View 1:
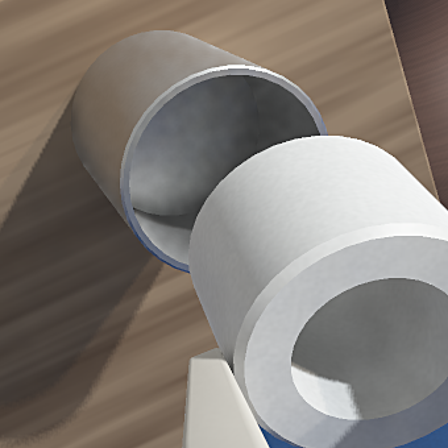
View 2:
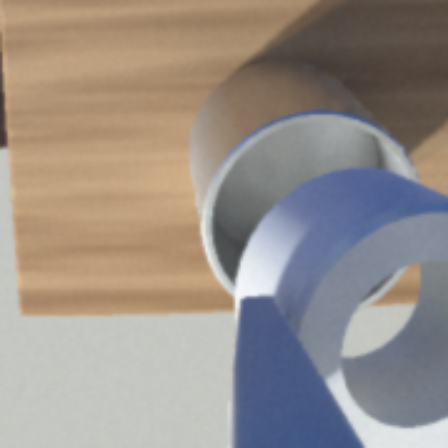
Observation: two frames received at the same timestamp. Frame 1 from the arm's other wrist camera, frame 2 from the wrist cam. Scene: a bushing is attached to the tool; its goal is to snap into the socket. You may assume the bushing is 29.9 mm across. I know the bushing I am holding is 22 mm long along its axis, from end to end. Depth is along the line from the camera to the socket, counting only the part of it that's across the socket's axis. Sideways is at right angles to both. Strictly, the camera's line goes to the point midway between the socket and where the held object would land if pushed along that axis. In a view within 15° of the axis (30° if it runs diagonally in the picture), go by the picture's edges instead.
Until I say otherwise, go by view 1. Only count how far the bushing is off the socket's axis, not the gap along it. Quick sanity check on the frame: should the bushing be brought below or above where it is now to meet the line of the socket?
Above
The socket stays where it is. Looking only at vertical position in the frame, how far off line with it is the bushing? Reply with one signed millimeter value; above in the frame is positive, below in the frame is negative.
-1 mm
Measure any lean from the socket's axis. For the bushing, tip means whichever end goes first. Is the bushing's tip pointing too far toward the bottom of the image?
No
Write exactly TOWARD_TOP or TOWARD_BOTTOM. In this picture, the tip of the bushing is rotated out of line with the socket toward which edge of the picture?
TOWARD_TOP
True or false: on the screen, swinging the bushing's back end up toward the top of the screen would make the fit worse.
False
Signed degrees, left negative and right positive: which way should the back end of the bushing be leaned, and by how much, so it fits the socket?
+4.7°
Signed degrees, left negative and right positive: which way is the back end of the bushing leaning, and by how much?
-4.7°
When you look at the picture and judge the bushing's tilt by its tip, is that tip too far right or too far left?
The tip is too far right.
